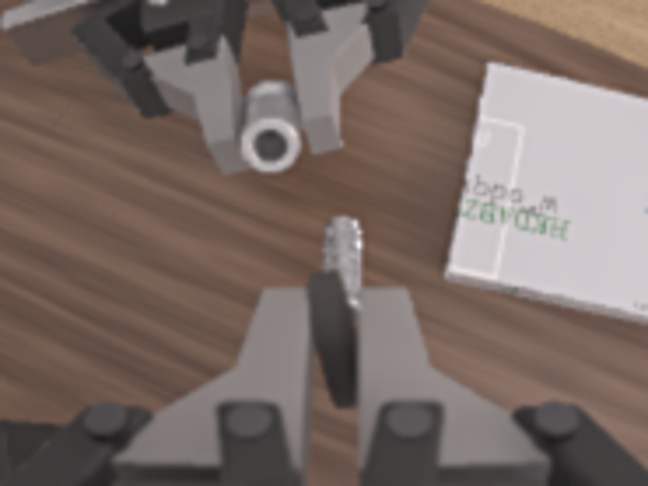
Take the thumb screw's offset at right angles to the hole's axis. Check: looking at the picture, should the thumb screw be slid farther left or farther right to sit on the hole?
Farther left

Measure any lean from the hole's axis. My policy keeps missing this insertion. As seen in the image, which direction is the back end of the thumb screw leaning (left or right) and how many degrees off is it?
Left, 4 degrees

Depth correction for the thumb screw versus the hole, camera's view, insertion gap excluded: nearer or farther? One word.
nearer

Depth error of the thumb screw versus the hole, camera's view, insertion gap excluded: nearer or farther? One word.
farther
